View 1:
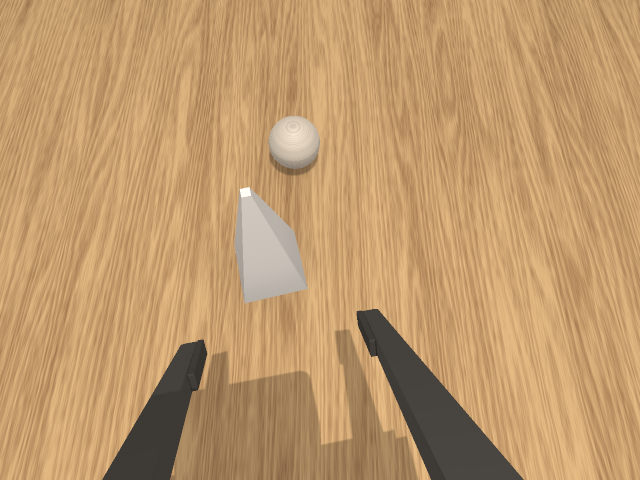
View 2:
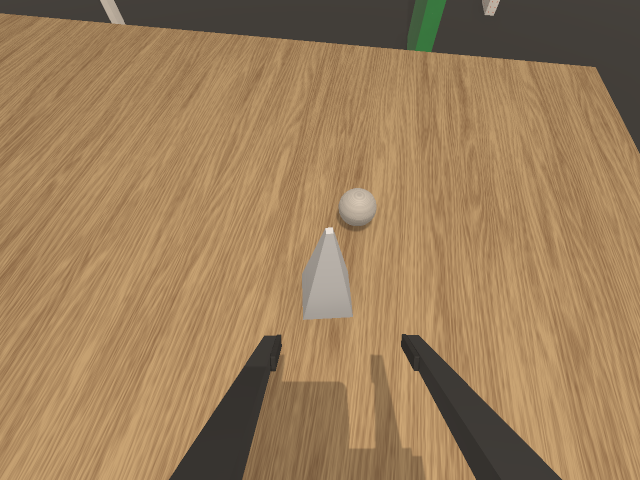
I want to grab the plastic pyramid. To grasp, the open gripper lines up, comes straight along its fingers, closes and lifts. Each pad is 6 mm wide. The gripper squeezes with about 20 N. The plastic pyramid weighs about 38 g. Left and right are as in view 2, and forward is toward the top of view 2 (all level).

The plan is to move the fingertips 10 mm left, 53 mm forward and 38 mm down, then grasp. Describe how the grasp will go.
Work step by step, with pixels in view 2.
Open fingertips: [277, 273] and [362, 273]
Their height above the table: 33 mm
Way in: clear.
The fingers overlap it by 21 mm from their tips.
Width at the pads: 24 mm
Once gripped, the pads press on it about 10° from head-on.
Weight: about 38 g
Center of mass: [327, 281]
The pads can hold that.
Answer: It's held firmly, and lifts cleanly.
